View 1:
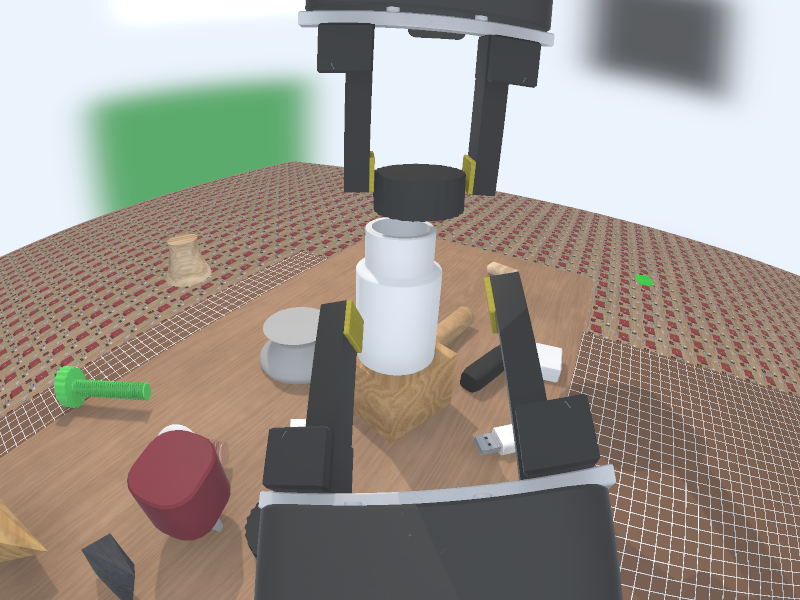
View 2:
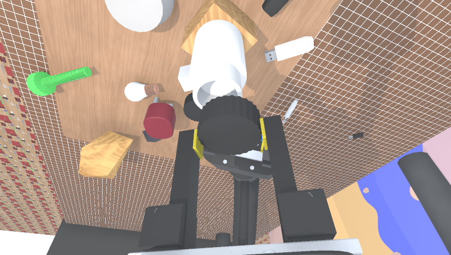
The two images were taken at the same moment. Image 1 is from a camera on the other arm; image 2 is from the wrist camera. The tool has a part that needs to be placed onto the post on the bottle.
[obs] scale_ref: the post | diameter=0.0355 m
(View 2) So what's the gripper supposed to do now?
Swing the part's tail end 2° to the right, pivoting on its leading end. Shift the part 9 mm to the left and 8 mm toward the viewer. Then slide it straight on.
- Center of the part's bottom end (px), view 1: (418, 208)
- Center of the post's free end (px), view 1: (401, 226)
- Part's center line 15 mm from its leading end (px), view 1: (419, 176)
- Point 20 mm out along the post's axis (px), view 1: (402, 187)
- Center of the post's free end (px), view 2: (217, 97)
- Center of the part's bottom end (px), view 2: (230, 117)
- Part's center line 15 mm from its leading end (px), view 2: (229, 134)
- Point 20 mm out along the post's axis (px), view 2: (216, 117)
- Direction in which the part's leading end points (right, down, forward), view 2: [0.04, -0.75, 0.66]
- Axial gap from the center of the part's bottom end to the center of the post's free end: 13 mm
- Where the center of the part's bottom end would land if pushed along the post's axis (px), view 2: (229, 105)
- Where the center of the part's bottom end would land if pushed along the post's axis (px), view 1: (417, 233)
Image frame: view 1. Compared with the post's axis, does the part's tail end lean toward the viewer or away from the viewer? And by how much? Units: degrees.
0°
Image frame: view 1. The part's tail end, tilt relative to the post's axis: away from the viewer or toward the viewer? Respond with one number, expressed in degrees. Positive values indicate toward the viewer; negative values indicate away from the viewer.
0
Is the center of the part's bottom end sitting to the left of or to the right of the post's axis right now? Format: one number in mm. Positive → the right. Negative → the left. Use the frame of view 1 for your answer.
+8
